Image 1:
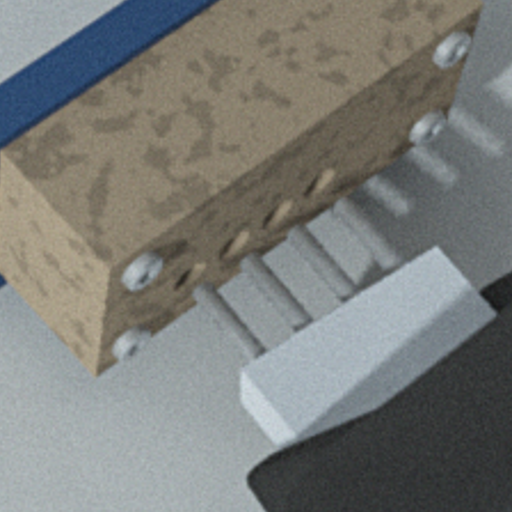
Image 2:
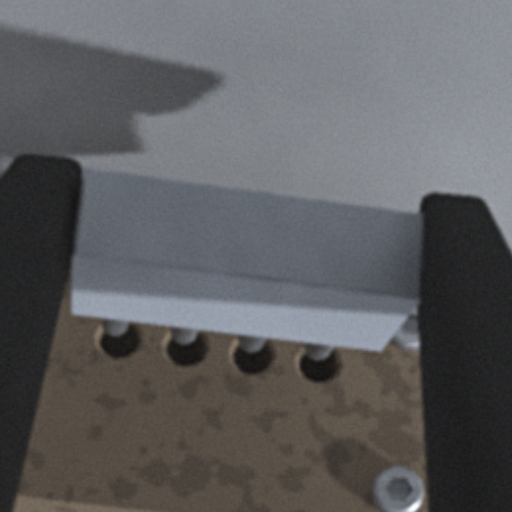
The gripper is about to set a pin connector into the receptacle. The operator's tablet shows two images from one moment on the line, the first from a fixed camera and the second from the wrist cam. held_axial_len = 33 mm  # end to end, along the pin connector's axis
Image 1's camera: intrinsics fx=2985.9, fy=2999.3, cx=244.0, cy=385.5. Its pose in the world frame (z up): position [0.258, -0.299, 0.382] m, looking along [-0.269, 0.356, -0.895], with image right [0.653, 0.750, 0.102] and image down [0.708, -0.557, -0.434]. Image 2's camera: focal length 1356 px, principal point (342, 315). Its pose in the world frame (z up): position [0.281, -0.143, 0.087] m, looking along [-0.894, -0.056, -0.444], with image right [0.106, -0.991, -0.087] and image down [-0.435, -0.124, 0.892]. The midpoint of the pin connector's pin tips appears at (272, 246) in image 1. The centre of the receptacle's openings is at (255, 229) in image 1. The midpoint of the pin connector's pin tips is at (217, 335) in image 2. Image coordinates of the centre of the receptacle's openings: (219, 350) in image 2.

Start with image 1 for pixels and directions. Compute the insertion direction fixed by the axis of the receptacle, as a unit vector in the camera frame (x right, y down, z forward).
[-0.65, -0.71, 0.27]
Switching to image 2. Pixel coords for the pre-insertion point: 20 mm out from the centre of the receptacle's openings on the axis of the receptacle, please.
(223, 273)
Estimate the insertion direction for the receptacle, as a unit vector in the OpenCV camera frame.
[-0.11, 0.43, 0.89]
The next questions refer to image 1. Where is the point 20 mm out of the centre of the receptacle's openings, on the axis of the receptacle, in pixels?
(350, 331)
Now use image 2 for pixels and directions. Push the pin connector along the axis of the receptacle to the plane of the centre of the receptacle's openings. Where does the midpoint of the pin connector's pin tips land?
(216, 346)
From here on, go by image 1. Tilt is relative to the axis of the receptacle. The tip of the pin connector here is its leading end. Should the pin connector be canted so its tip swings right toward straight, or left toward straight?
Left
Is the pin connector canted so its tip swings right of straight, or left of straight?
Right
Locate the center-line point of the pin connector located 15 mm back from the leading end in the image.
(336, 321)
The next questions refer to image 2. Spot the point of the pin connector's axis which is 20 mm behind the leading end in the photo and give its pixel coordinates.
(237, 279)
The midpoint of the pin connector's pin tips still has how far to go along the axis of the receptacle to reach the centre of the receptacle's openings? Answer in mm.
3.3 mm
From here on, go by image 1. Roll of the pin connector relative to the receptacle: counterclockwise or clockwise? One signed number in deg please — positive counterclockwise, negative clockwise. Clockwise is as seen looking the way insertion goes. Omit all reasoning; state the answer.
2
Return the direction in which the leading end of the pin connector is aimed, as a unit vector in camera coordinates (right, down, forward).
[-0.58, -0.70, 0.41]
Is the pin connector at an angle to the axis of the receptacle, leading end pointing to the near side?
No
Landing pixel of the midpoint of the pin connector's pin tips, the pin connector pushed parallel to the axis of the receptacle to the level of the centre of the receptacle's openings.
(256, 229)
